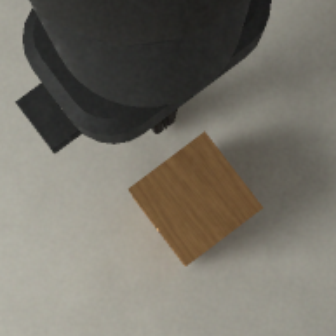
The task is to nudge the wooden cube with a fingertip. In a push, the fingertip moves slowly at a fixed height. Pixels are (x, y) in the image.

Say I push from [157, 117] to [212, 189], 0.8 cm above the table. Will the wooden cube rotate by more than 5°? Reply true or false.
true
